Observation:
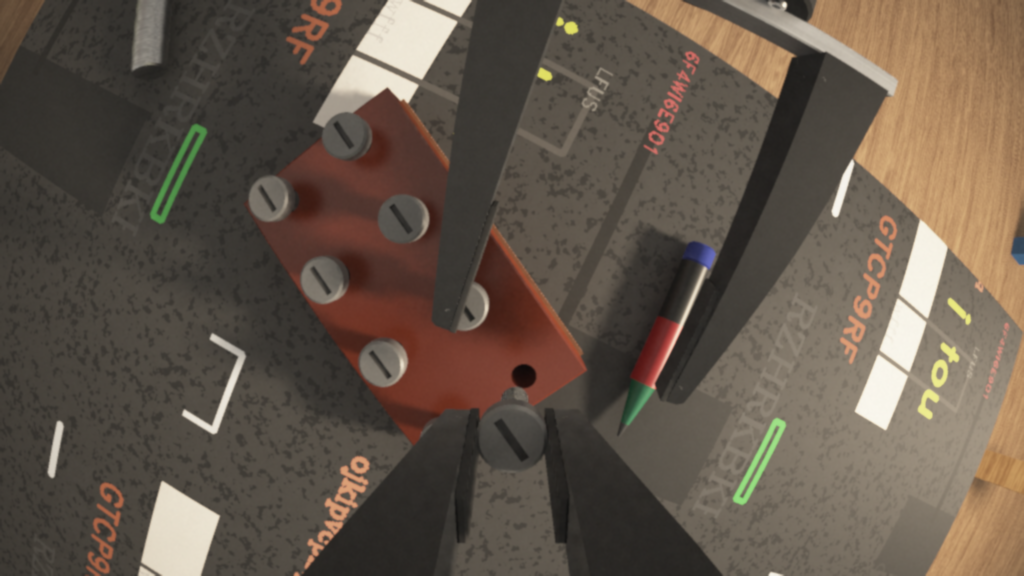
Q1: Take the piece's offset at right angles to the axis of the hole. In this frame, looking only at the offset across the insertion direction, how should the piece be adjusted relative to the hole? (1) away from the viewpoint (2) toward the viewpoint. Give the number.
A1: 1

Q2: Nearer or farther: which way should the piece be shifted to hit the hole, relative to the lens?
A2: Farther

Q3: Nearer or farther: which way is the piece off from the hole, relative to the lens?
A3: Nearer

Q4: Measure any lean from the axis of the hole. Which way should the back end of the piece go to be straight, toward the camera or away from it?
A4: Away from the camera, by 7.1°.

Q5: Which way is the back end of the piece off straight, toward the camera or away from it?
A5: Toward the camera, by 7.1°.

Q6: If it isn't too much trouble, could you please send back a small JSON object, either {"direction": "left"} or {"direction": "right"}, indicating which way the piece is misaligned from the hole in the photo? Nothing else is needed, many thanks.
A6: {"direction": "left"}

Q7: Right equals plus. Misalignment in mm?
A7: -2.9 mm
